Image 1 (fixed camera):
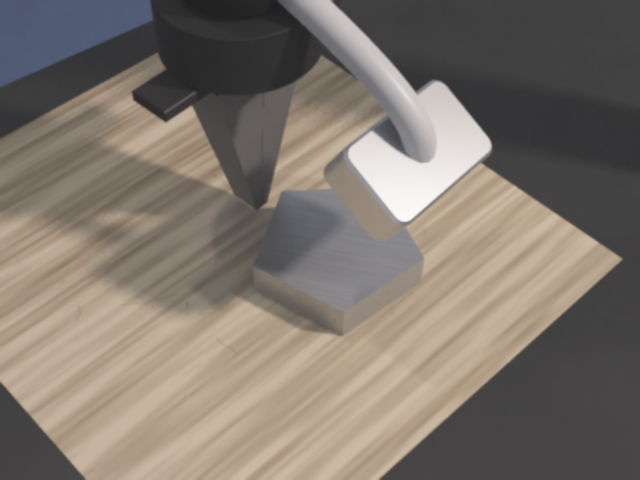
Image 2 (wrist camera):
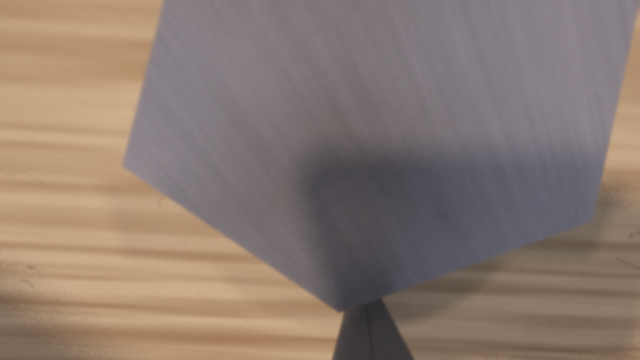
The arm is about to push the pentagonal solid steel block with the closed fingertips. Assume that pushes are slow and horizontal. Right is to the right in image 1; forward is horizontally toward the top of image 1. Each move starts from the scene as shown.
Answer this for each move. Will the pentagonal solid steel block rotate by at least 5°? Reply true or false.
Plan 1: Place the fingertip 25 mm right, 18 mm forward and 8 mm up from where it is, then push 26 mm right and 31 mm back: true
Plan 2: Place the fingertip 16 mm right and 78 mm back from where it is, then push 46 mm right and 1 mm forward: true
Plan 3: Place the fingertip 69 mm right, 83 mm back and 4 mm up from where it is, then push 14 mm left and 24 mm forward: false
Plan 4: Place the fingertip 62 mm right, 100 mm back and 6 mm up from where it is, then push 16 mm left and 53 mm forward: false
